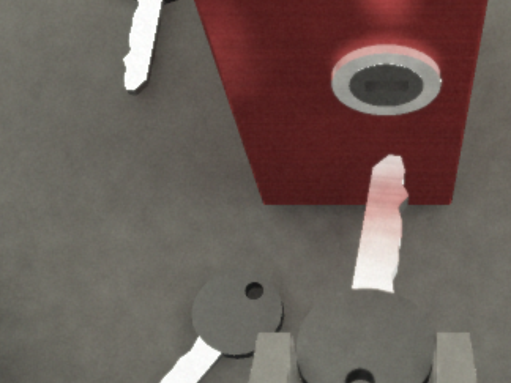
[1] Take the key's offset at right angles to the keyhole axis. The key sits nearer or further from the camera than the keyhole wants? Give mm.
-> Further, 2.9 mm.

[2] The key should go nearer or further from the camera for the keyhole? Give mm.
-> Nearer, 2.9 mm.

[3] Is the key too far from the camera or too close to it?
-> Too far from the camera, by 2.9 mm.

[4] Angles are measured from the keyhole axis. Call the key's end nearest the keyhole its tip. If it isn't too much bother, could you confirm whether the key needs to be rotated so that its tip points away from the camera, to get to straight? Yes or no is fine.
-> No

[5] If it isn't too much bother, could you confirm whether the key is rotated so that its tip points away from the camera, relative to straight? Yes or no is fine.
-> Yes

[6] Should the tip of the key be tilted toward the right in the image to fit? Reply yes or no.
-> no

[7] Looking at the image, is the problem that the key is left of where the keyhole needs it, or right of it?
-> It's right of it.

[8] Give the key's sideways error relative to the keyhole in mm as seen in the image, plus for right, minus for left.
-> +1.3 mm

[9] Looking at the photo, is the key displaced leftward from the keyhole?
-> No
